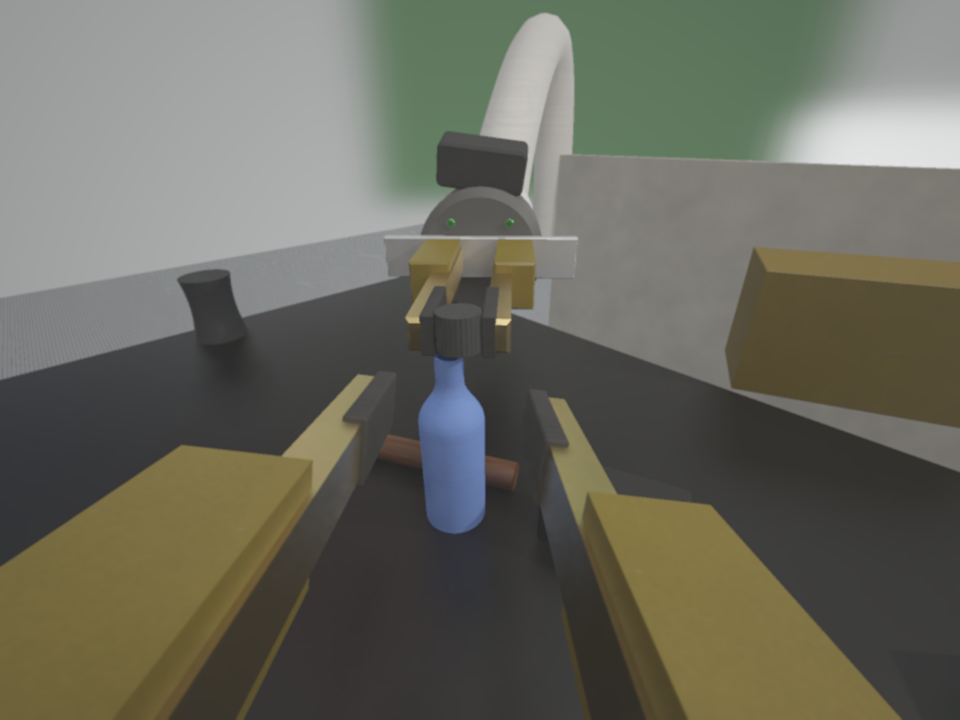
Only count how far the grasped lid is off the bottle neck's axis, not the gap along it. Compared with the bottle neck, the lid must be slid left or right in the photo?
Left
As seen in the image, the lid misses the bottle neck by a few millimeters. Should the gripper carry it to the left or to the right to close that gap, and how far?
To the left, 4.3 mm
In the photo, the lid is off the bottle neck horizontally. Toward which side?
The right side
